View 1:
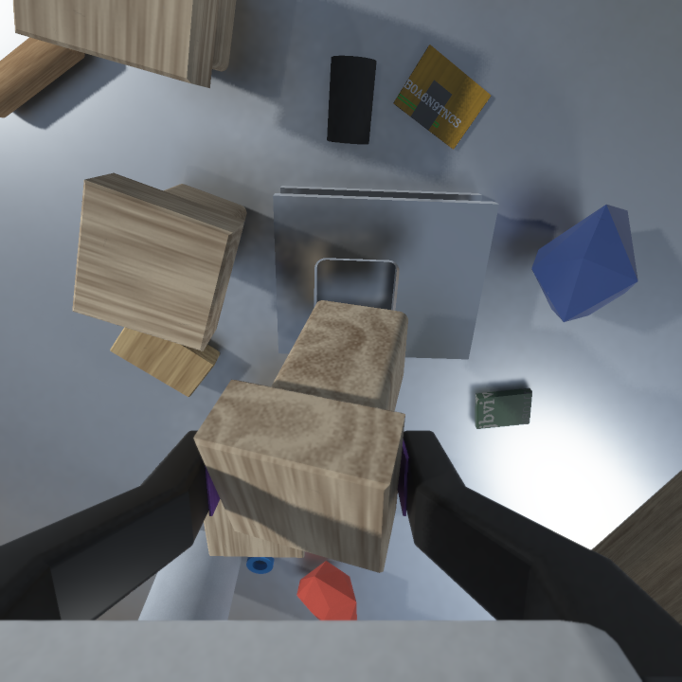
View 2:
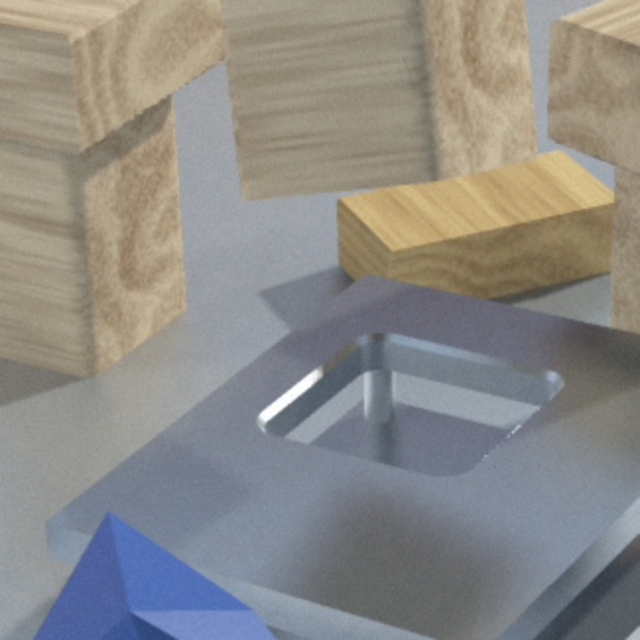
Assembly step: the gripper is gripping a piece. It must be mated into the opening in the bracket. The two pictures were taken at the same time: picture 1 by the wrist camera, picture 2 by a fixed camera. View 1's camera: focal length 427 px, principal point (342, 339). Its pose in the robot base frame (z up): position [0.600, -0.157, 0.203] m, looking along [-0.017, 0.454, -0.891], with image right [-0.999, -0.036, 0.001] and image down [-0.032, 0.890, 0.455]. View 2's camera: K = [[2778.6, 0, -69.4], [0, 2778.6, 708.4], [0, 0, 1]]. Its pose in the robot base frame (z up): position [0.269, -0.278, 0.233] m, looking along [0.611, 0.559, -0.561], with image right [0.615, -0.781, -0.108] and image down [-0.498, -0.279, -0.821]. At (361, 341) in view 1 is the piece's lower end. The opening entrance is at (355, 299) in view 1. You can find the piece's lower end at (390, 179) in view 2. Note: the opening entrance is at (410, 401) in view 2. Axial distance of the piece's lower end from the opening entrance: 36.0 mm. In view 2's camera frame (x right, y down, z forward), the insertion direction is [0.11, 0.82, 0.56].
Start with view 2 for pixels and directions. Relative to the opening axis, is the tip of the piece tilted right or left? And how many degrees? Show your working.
Tip at (390, 179)
20 mm back along its center line: (375, 37)
If it were straight, that would be at (387, 46)
The difference has a component of 12.3 px left
At about 7.22 px/mm, that's 12.3 / 7.22 = 1.7 mm
Its tail end leans asin(1.7 / 20) = 5° that way, so its tip points right
Answer: Right, 5°
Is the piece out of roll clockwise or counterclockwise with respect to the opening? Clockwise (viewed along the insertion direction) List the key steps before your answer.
Across its tip, its midline runs from (292, 189) to (492, 169)
Matched to the opening, that would run from (294, 189) to (490, 169)
So it's rolled about 2° counterclockwise
Answer: Counterclockwise
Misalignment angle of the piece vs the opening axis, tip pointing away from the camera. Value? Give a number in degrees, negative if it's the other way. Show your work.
If it were straight, the piece would be seen about 66° from end-on
It's seen about 87° from end-on
Its tail end leans 87 - 66 = 21° away from the camera, so its tip points toward the camera
Answer: -21
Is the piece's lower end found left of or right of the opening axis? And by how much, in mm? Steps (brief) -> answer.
Tip at (390, 179), opening at (410, 401)
Gap along the axis ≈ 36.0 mm
Pushed straight in, it lands at (393, 401)
Its miss has a component of 16.7 px left
Scale that way ≈ 6.74 px/mm
Offset = 16.7 / 6.74 = 2.5 mm
Answer: Left, 2.5 mm
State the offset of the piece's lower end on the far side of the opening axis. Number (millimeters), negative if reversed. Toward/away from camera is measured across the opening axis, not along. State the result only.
0.1
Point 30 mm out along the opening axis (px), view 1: (357, 329)
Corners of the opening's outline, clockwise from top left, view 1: (316, 260), (397, 262), (390, 335), (316, 332)
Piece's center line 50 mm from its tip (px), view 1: (317, 457)
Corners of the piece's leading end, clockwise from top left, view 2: (232, 202), (349, 177), (546, 156), (435, 181)
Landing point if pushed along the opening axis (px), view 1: (357, 304)
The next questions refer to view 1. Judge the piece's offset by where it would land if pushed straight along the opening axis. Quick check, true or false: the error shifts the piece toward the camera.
False
